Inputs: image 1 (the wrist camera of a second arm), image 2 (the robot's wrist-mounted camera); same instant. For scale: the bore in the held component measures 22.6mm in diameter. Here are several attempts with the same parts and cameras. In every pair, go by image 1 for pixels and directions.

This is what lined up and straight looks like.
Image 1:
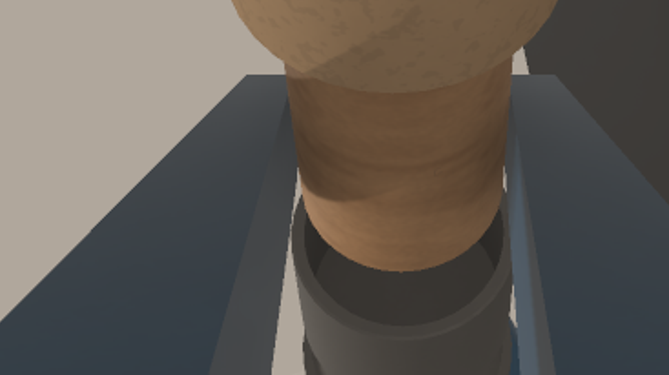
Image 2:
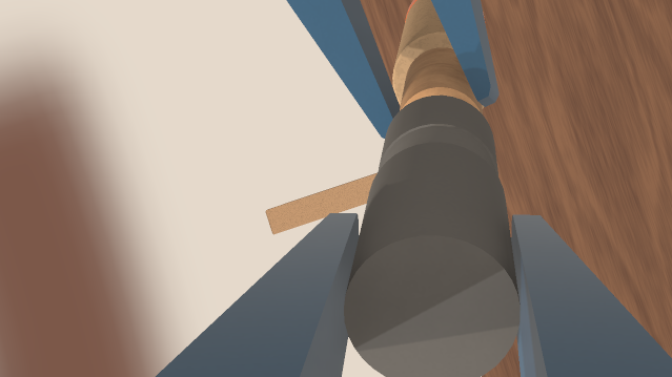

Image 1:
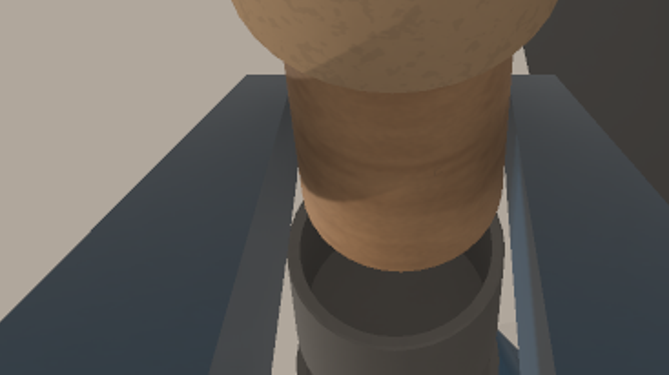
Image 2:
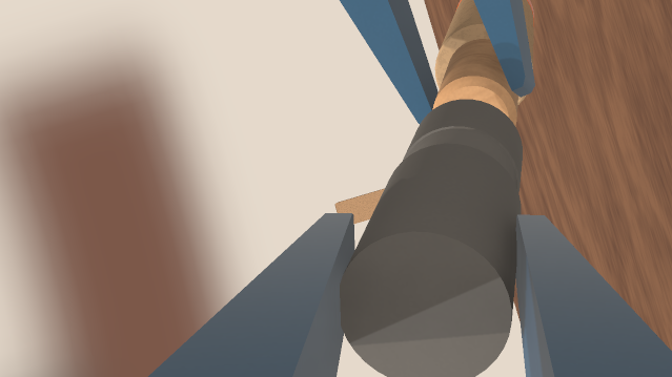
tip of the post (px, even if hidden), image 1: [402, 186]
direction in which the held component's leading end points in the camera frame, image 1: [0.01, -0.67, -0.75]
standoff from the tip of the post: 17.0 mm

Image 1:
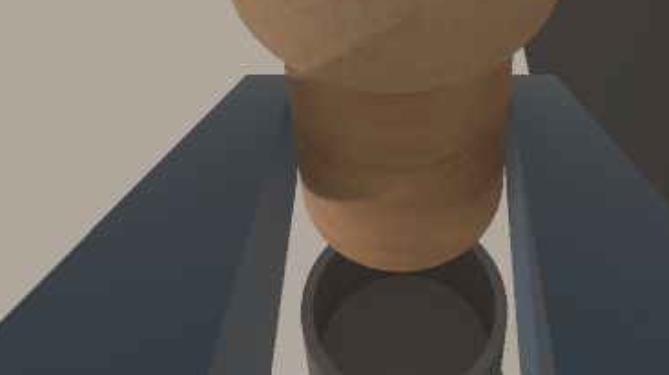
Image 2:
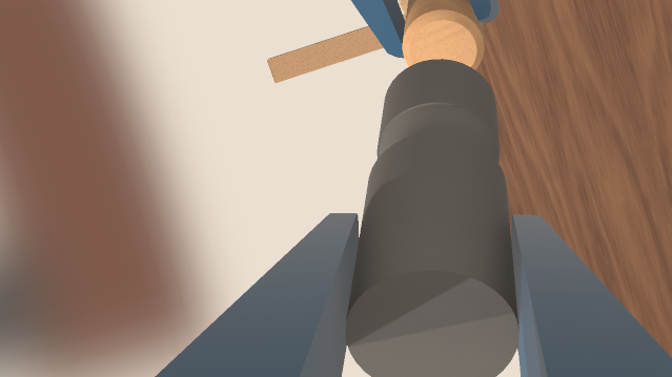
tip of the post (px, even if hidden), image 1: [402, 186]
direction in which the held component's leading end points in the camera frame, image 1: [0.01, -0.63, -0.77]
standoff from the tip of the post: 30.1 mm

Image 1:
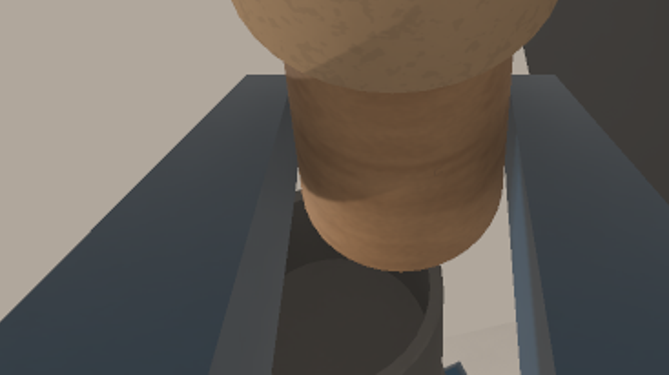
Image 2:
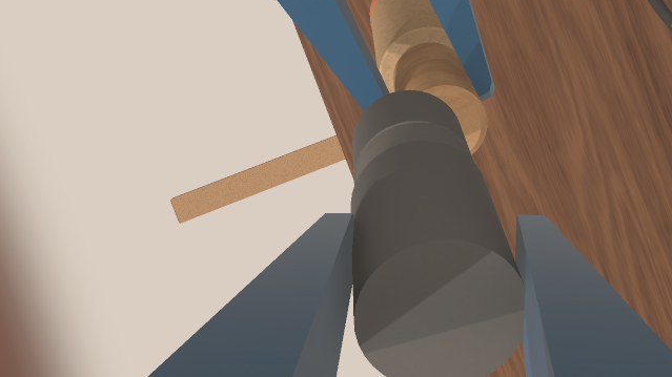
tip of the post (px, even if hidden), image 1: [402, 186]
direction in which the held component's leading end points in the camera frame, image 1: [0.00, -0.65, -0.76]
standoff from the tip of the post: 11.3 mm
